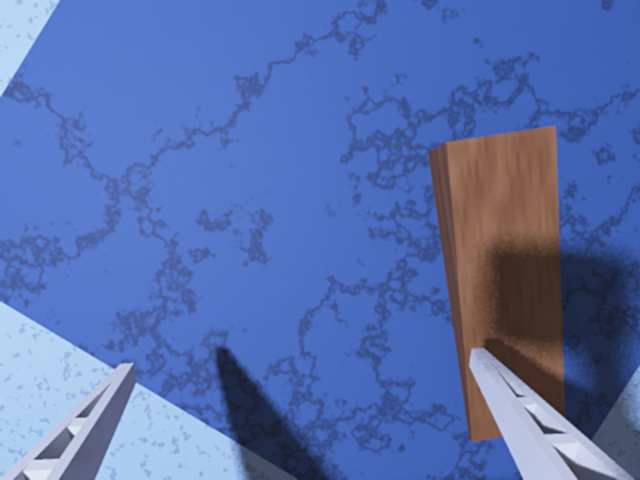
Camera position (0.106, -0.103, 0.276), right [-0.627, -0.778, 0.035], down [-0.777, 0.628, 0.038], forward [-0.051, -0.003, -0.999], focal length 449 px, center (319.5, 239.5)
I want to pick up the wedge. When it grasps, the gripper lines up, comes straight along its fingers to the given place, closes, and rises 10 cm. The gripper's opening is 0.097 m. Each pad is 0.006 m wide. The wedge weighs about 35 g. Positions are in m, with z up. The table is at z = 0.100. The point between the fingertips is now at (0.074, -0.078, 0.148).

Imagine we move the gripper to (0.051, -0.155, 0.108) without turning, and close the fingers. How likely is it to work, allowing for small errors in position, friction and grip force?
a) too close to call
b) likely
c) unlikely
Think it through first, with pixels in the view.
Open fingertips: (373, 255) and (623, 246)
Their height above the table: 0.008 m
Way in: clear.
The fingers overlap it by 0.009 m from their tips.
Width at the pads: 0.039 m
Once gripped, the pads press on it about 5° from head-on.
Weight: about 35 g
Center of mass: (499, 254)
The pads can hold that.
Answer: b

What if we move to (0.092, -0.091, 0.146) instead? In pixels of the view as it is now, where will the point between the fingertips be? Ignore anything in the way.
(303, 286)
